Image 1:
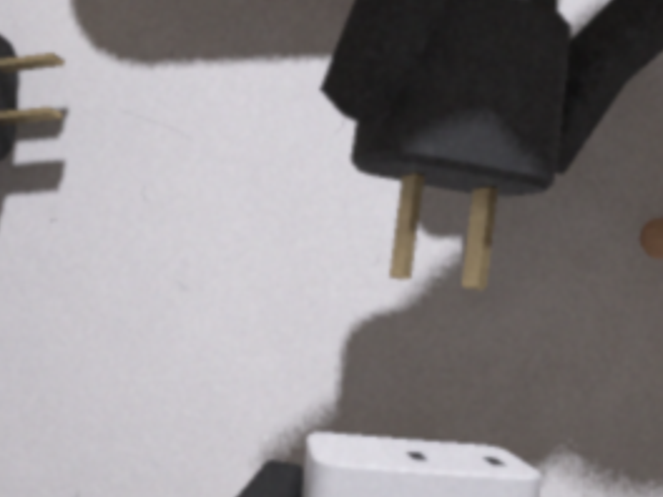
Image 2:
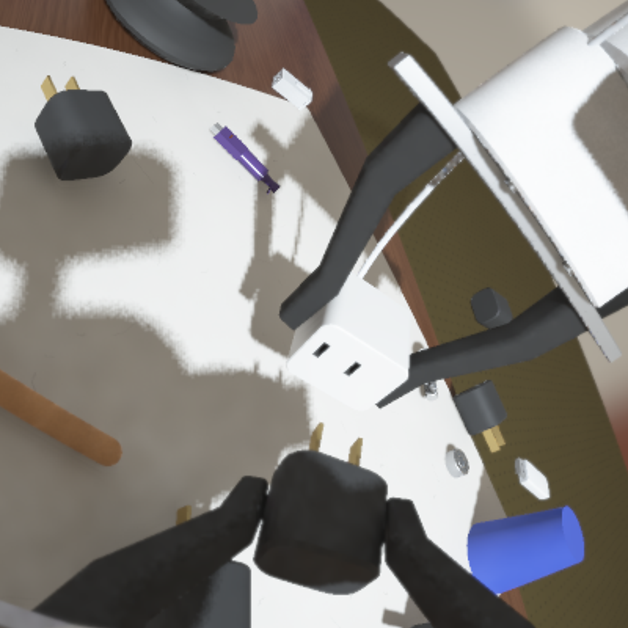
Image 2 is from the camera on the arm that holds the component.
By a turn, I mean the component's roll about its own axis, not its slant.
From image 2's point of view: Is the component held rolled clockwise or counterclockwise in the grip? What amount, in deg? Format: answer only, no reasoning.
19° clockwise

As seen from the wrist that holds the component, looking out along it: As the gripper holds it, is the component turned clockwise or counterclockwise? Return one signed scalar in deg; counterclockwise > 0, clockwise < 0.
-19

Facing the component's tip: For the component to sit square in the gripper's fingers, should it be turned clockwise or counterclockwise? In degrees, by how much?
19° clockwise

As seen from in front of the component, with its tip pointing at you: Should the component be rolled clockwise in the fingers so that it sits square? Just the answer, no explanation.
yes
